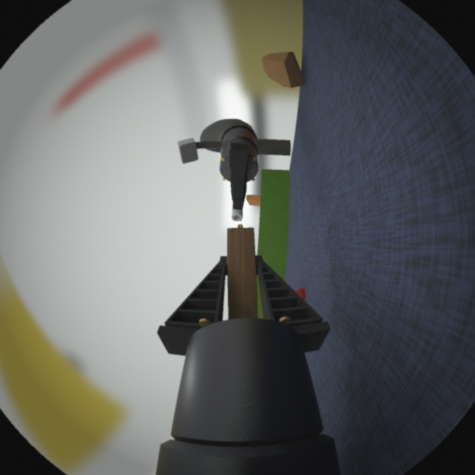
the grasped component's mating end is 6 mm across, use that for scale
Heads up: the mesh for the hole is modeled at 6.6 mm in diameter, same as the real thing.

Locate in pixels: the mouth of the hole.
x=237, y=217
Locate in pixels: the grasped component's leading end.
x=240, y=225
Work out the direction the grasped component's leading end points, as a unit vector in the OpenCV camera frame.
[-0.01, -0.80, 0.60]
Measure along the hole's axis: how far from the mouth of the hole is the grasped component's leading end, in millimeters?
12 mm
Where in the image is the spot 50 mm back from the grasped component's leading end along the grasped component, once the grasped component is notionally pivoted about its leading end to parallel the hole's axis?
x=239, y=271
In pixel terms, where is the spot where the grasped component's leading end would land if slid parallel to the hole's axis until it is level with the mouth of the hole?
x=240, y=216
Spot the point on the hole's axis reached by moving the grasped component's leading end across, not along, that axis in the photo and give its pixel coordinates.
x=236, y=226
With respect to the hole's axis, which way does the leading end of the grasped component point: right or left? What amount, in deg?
left, 2.0°
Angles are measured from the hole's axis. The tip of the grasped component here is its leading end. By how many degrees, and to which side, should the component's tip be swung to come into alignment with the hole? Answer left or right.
2.0 degrees, right
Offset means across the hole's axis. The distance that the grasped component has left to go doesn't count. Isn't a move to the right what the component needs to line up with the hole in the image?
No
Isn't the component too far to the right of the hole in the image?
Yes
